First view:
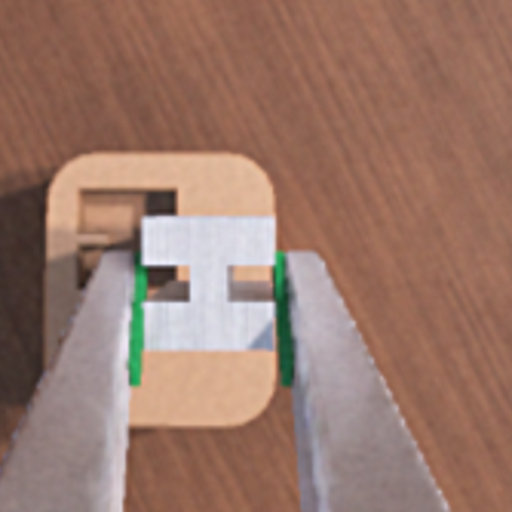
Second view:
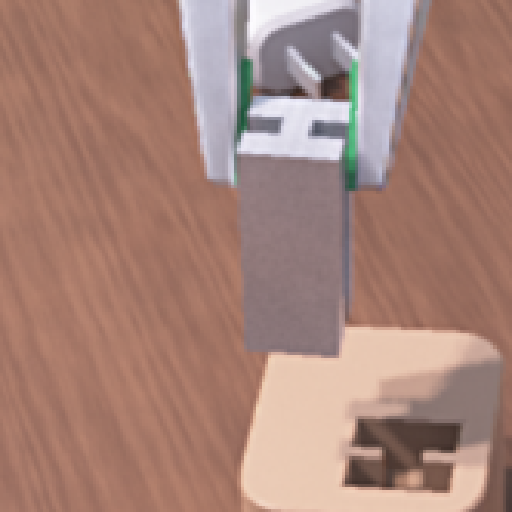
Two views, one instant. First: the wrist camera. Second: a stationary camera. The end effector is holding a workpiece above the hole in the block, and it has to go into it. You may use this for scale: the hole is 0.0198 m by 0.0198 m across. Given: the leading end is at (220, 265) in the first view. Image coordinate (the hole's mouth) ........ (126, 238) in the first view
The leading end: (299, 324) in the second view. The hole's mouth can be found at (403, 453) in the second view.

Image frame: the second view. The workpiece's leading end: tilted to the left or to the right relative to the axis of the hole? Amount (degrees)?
Left, 3 degrees

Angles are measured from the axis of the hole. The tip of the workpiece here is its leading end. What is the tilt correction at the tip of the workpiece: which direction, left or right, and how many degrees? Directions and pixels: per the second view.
Right, 3°

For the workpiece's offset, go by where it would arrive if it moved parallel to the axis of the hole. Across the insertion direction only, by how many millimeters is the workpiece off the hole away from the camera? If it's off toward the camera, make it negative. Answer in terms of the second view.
+7 mm

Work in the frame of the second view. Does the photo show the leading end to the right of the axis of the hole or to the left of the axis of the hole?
Left

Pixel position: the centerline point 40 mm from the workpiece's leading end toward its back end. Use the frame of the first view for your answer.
(209, 282)

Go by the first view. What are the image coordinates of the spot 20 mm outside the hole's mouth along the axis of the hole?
(116, 240)

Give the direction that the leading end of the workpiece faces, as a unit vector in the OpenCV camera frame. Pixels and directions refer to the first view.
[0.07, 0.05, 1.00]

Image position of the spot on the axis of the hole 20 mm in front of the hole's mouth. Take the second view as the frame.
(400, 371)

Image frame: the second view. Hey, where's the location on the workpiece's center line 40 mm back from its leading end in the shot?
(296, 140)

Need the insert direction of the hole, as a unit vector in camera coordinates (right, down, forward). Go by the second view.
[0.06, 0.72, 0.69]

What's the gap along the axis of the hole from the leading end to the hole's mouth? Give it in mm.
26 mm

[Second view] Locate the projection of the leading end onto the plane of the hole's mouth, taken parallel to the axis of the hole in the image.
(307, 432)

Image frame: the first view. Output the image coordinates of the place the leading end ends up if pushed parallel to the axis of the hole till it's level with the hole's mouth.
(220, 259)

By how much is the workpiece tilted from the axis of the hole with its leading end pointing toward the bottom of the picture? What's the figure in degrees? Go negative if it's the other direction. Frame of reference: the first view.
0
